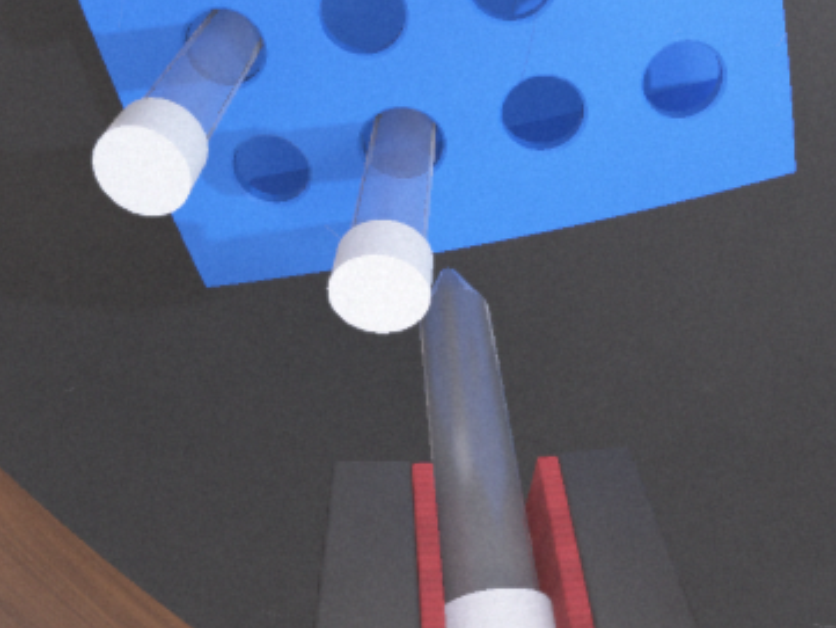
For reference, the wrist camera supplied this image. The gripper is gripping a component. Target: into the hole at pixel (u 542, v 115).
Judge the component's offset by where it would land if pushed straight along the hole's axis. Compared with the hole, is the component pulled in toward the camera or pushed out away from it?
Pushed out
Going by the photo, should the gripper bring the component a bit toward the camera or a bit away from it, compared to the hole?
A bit toward the camera, 19.8 mm.
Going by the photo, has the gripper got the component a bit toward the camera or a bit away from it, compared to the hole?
A bit away from the camera, 19.8 mm.
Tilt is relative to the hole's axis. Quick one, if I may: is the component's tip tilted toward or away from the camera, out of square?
Toward
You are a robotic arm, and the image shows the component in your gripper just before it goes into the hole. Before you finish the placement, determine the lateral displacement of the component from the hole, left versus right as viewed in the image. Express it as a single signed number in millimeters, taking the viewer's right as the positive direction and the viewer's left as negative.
-14.8 mm
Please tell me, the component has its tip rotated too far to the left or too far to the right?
Too far to the left.
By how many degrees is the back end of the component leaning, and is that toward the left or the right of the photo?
7°, toward the right.
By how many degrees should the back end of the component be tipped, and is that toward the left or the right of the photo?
7°, toward the left.
